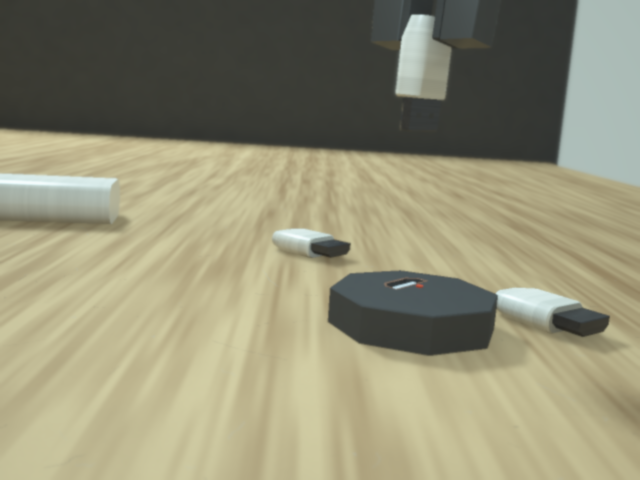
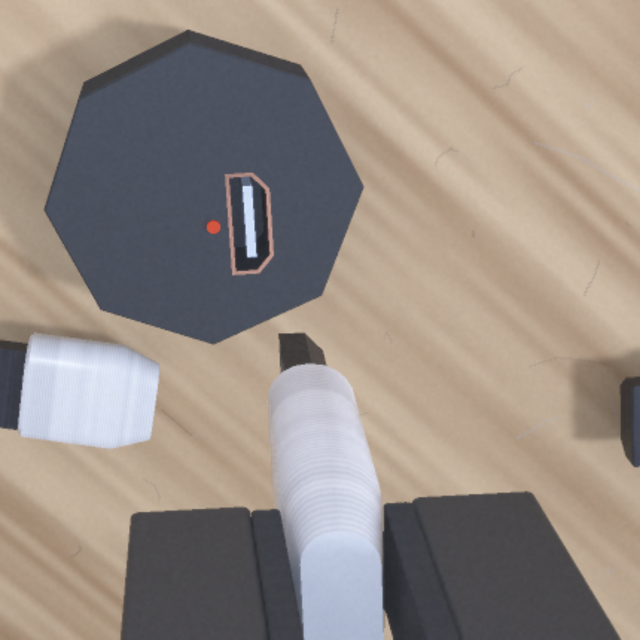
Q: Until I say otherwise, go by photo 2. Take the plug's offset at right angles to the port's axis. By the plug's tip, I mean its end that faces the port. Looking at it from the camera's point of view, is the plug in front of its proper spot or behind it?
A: behind
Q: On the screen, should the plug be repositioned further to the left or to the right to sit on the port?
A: It should be repositioned further to the left.
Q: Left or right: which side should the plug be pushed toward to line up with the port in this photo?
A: left
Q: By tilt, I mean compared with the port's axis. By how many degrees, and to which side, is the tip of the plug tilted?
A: 2.3° to the right
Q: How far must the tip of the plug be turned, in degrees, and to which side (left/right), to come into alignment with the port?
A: 2.3 degrees, left
